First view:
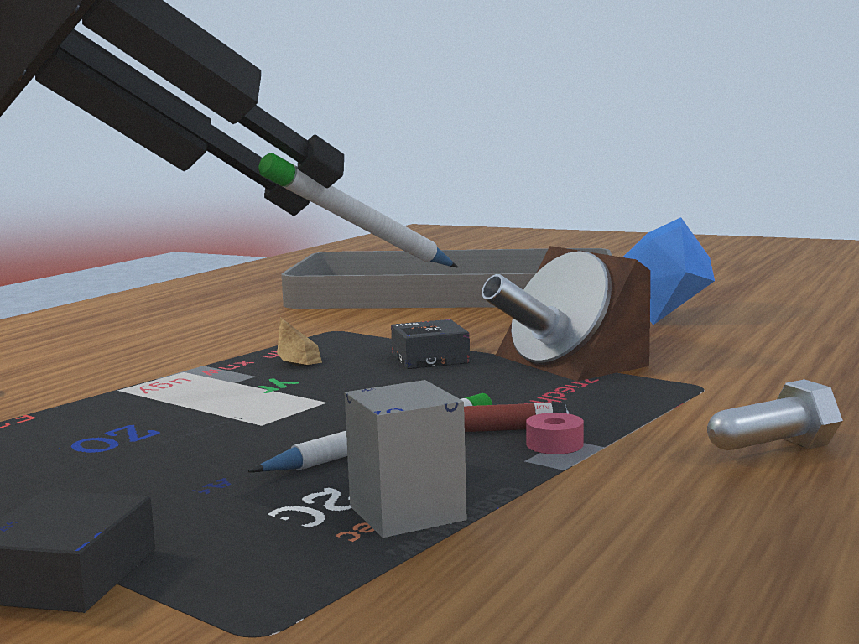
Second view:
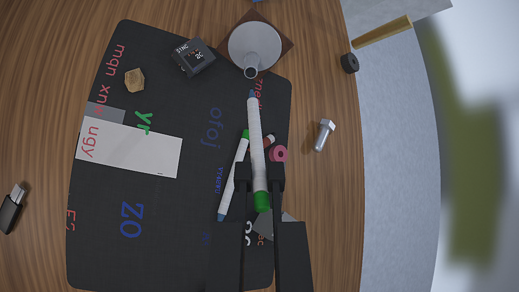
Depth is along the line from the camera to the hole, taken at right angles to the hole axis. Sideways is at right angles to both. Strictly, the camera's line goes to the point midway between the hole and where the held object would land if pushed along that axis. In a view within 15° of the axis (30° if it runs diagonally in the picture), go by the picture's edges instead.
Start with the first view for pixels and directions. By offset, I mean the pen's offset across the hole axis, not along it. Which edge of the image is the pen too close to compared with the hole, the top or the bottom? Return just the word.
bottom
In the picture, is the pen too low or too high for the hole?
It's too low in the picture.
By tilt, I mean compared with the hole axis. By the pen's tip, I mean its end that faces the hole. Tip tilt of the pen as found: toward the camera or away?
As found, the tip is tilted 13° away from the camera.
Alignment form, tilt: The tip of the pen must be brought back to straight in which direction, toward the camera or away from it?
The tip must be brought back 13° toward the camera.
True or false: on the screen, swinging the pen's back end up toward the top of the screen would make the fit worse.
False
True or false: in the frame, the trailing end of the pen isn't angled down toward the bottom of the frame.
False
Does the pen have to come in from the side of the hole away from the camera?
No
